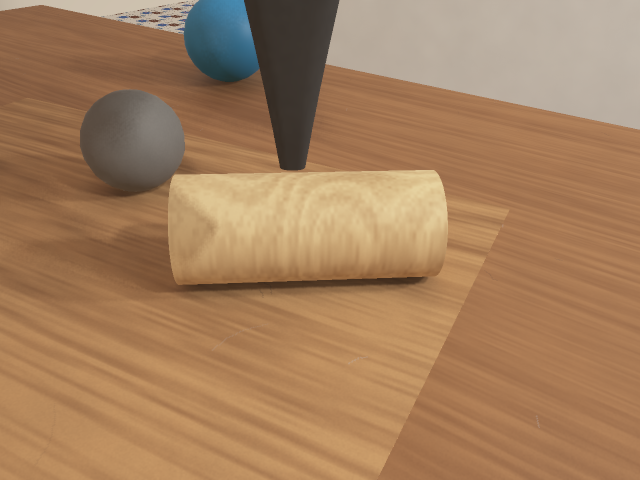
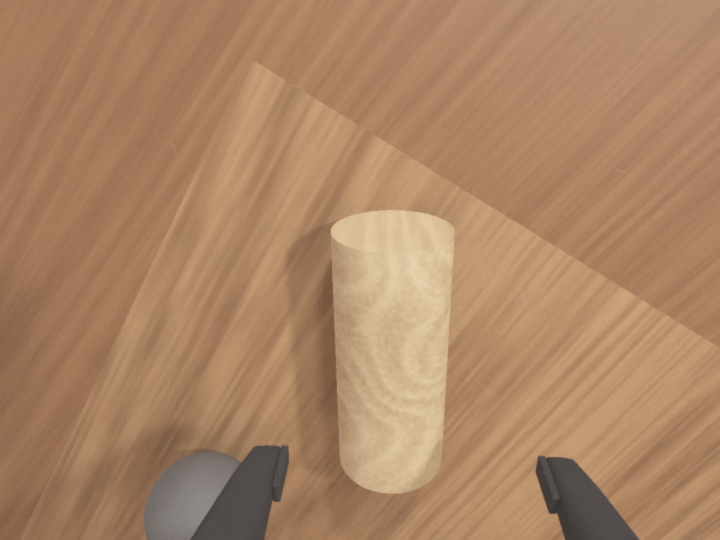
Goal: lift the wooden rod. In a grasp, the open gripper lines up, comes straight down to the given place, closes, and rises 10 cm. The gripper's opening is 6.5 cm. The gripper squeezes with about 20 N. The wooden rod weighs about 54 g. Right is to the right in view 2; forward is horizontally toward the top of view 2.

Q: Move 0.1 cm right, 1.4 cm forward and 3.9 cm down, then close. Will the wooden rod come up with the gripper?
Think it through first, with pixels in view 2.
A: Open fingertips: (310, 331) and (516, 338)
Their height above the table: 2.1 cm
Way in: clear.
The fingers overlap it by 1.5 cm from their tips.
Width at the pads: 3.5 cm
Once gripped, the pads press on it about 10° from head-on.
Weight: about 54 g
Center of mass: (391, 352), 0.9 cm horizontally from the middle of where it's gripped
The pads can hold that.
Answer: Yes.

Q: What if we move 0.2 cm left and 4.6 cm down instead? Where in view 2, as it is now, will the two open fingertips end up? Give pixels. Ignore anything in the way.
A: (305, 356) and (497, 363)

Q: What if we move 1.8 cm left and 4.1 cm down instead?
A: (254, 363) and (449, 370)

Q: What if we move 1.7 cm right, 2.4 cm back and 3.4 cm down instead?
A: (358, 437) and (552, 445)
